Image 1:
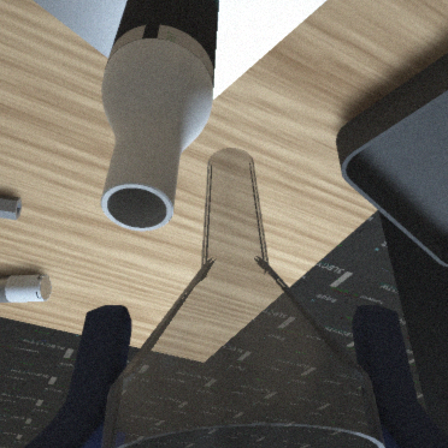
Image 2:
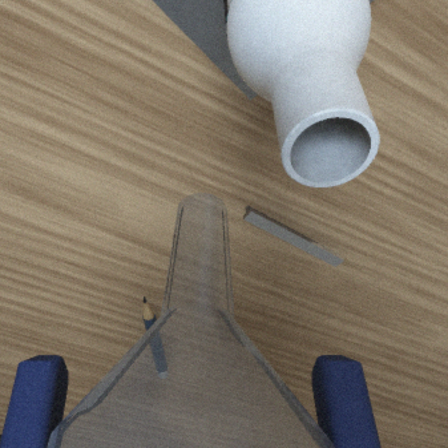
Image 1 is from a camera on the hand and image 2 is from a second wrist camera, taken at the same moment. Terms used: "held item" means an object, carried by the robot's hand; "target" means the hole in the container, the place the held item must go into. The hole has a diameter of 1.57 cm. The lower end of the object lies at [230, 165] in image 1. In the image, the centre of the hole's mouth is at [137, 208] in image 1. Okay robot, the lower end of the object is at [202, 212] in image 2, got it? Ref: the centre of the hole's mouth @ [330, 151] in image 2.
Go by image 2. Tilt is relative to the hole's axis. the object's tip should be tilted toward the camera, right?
yes
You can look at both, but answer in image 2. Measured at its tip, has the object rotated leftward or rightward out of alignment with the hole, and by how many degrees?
Rightward, 2°
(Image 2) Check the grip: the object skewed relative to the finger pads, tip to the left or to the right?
Right
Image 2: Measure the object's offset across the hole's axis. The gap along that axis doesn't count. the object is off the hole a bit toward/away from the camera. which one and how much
away, 10.3 mm
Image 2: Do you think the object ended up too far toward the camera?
No
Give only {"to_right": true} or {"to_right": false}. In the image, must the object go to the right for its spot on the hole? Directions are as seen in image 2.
{"to_right": true}
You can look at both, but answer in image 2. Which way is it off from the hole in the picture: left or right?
Left
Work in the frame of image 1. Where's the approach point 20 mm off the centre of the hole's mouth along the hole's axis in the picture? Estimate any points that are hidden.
[125, 270]
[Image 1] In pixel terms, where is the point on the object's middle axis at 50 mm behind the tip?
[239, 363]
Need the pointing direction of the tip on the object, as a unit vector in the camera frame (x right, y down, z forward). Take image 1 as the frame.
[-0.04, -0.80, 0.60]
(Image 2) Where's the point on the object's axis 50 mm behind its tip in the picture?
[193, 422]
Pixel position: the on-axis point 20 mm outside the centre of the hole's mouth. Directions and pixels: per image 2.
[349, 223]
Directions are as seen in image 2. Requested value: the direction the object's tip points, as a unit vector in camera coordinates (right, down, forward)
[0.04, -0.77, 0.64]
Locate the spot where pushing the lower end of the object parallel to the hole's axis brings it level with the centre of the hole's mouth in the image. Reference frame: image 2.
[202, 210]
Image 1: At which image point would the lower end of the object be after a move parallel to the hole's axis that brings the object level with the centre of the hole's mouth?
[230, 164]
